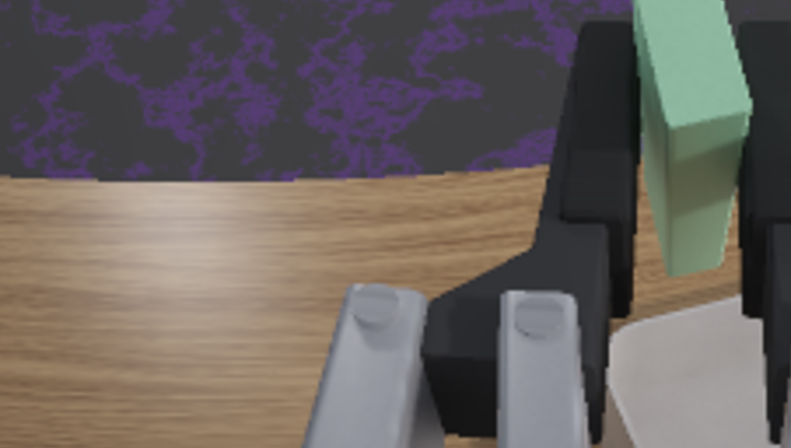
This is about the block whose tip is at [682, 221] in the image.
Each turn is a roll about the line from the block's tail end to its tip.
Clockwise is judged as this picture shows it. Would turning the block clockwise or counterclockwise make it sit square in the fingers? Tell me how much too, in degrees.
13° clockwise
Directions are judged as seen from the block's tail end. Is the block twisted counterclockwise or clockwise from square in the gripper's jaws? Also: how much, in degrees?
13° counterclockwise
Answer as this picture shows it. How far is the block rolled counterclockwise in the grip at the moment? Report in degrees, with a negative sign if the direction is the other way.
13
